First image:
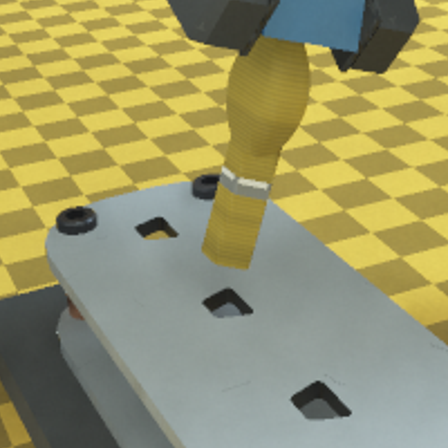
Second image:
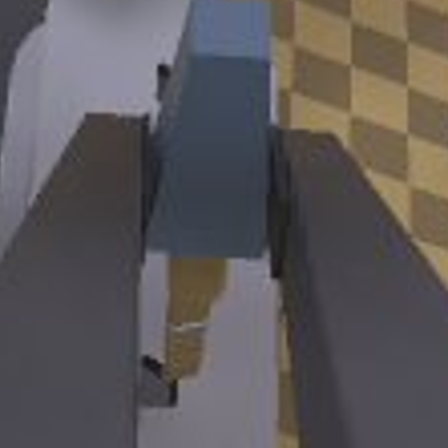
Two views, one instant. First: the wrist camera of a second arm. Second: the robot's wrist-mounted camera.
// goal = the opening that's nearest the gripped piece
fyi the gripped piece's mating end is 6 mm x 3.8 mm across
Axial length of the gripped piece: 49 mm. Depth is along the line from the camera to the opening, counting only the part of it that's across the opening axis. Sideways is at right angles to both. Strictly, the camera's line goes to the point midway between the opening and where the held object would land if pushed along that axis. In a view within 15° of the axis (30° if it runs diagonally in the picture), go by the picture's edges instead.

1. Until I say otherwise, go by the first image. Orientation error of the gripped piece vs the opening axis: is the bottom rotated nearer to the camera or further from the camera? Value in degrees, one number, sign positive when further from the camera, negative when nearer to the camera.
-8.0
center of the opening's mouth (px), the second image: [158, 384]
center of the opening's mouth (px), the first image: [225, 304]
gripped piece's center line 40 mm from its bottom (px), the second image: [220, 99]
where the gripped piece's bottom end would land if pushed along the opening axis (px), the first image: [225, 304]
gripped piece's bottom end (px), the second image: [181, 358]
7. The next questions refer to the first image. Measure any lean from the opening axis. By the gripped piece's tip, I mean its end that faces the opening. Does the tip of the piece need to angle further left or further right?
Further right
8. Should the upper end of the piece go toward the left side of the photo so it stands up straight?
Yes
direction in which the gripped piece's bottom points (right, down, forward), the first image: [-0.25, 0.93, 0.28]
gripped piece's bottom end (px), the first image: [222, 258]
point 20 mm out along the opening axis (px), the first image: [213, 134]
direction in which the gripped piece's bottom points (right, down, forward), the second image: [-0.03, 0.68, 0.73]
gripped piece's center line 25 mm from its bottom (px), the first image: [282, 31]
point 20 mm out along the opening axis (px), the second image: [243, 283]
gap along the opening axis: 5.7 mm
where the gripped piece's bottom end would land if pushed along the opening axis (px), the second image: [158, 385]
